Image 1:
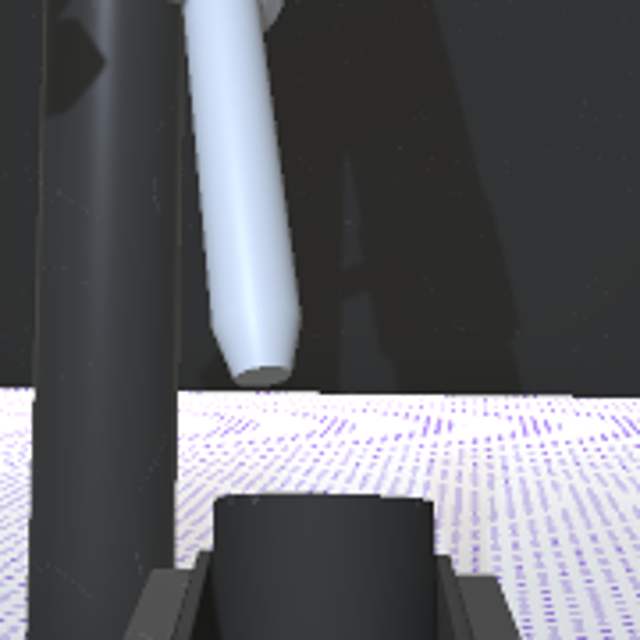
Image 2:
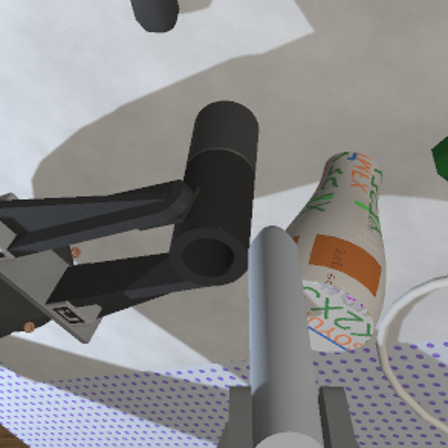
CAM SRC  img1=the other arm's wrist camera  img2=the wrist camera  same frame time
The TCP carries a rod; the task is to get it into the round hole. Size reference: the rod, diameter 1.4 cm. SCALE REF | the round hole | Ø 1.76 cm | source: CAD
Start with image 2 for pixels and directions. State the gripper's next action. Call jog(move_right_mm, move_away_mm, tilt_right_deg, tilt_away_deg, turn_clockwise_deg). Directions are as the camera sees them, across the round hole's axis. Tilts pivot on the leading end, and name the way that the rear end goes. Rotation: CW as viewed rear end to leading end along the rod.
jog(-18.9, 28.2, -3, 13, 0)
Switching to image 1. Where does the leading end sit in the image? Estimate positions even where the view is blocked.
(262, 376)
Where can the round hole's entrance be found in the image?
(323, 500)
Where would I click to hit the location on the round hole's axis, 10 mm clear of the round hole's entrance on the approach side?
(324, 414)
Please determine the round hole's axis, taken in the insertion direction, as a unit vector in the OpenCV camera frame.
[-0.02, 0.92, -0.39]
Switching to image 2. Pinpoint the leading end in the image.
(272, 239)
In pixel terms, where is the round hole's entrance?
(208, 258)
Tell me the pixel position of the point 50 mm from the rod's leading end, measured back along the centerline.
(279, 344)
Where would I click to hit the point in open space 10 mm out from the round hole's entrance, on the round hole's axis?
(205, 279)
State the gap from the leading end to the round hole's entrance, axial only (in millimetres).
19.4 mm
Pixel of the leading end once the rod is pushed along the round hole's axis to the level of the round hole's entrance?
(274, 197)
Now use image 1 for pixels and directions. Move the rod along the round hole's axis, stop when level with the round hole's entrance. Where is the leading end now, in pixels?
(259, 512)
